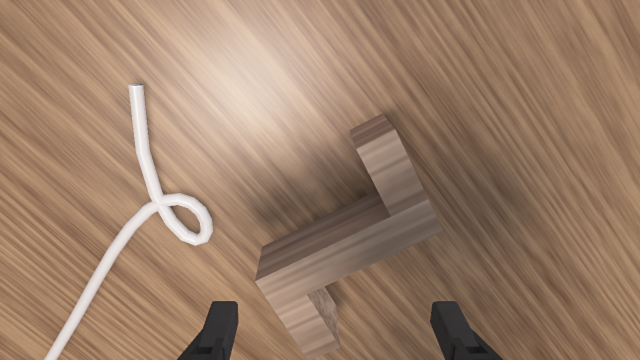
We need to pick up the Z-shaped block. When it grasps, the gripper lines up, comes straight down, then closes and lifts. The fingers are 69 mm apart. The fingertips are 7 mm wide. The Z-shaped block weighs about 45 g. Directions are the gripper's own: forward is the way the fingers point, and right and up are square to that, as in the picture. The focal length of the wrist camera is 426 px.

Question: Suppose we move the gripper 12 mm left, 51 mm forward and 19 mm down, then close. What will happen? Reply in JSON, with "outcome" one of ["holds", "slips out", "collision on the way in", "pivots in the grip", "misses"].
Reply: {"outcome": "holds"}

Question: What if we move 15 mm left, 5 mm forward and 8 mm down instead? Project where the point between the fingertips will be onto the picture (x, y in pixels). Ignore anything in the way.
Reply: [293, 321]

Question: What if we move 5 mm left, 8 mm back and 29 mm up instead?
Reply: [324, 252]

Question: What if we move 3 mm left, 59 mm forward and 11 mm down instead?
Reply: [322, 255]

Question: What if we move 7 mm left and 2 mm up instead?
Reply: [315, 307]

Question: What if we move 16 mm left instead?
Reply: [289, 312]

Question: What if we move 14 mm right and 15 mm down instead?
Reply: [371, 346]
